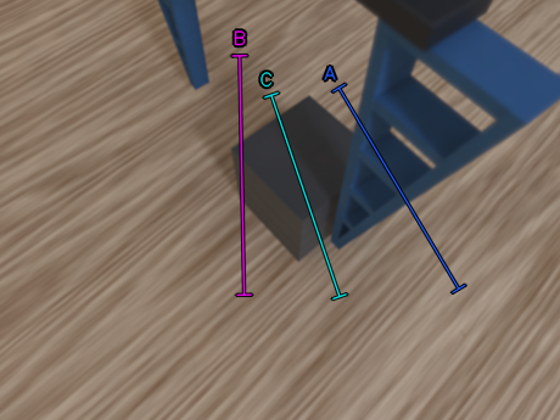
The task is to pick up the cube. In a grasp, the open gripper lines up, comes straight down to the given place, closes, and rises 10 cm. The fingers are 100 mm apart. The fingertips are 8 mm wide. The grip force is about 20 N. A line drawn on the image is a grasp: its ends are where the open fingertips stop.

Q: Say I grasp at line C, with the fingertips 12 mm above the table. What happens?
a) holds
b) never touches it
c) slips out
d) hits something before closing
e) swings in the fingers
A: a
